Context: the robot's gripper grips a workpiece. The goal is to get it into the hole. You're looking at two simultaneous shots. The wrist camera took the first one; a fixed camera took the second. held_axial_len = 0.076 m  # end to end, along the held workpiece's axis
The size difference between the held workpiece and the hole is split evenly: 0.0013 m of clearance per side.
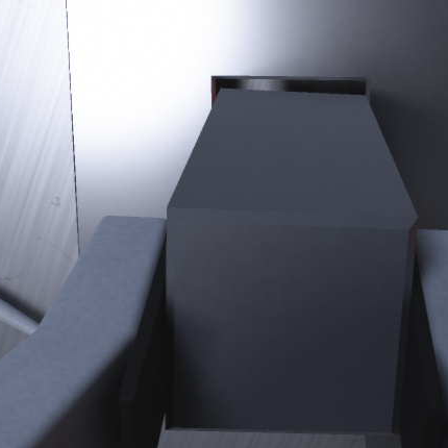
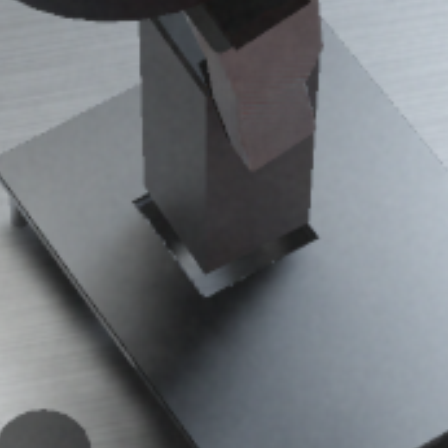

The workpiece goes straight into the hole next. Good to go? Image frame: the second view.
No. Turn the workpiece 2° counterclockwise, as seen from its back end. Then guide it straight in.
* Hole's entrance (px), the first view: [290, 153]
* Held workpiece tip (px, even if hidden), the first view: [290, 160]
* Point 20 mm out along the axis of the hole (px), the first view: [289, 177]
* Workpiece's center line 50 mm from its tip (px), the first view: [289, 249]
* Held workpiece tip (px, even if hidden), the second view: [226, 206]
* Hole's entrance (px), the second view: [225, 219]
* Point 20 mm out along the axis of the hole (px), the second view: [228, 172]
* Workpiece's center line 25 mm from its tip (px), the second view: [227, 149]
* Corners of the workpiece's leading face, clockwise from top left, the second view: [150, 190], [245, 142], [302, 223], [206, 272]
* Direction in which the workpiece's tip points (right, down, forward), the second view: [0.02, 0.45, 0.89]
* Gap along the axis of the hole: 5.6 mm
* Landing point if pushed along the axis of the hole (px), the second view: [225, 219]
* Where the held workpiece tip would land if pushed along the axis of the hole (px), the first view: [290, 153]
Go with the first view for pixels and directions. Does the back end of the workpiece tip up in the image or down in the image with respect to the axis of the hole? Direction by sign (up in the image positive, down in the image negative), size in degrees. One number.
-2
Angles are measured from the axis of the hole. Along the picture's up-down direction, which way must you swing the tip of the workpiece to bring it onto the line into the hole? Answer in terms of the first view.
Downward
